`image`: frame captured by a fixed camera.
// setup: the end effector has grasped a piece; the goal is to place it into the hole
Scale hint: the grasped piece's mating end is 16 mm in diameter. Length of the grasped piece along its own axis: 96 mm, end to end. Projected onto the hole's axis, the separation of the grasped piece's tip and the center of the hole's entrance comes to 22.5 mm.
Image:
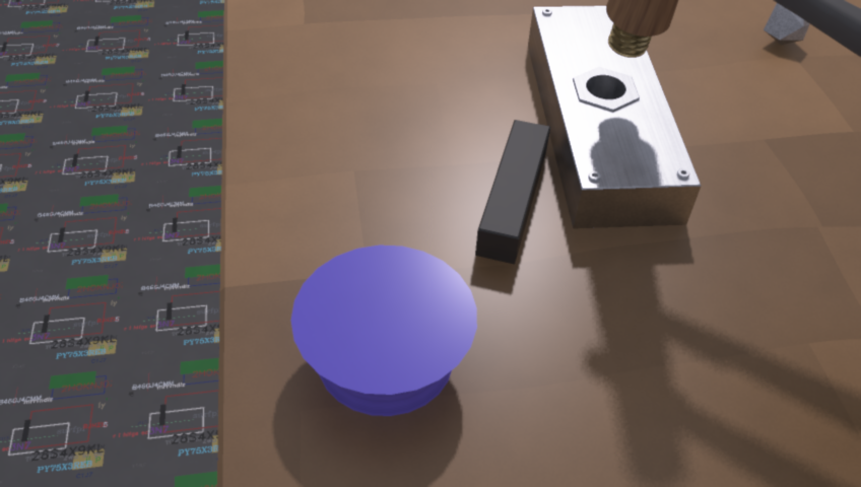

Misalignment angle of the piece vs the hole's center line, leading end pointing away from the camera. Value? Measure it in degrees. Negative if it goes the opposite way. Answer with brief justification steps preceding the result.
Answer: Leading end at (626,45)
10 mm back along its center line: (634,24)
If it were straight, that would be at (632,23)
The difference has a component of 1.0 px closer to the camera
At about 1.49 px/mm, that's 1.0 / 1.49 = 0.7 mm
Its back end leans asin(0.7 / 10) = 4° that way, so its leading end points farther from the camera
Final answer: 4
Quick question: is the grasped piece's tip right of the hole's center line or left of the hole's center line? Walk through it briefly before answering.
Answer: Leading end at (626,45), hole at (606,87)
Gap along the axis ≈ 22.5 mm
Pushed straight in, it lands at (615,91)
Its miss has a component of 10.5 px right
Scale that way ≈ 2.49 px/mm
Offset = 10.5 / 2.49 = 4.2 mm
Final answer: right
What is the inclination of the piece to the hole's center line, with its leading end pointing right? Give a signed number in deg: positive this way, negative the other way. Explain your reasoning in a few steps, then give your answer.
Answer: Leading end at (626,45)
10 mm back along its center line: (634,24)
If it were straight, that would be at (632,23)
The difference has a component of 2.7 px right
At about 2.7 px/mm, that's 2.7 / 2.7 = 1.0 mm
Its back end leans asin(1.0 / 10) = 6° that way, so its leading end points left
Final answer: -6
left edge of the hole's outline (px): (585,83)
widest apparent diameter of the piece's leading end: 38 px
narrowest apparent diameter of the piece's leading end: 24 px
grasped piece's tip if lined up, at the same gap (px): (616,40)
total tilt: 7°
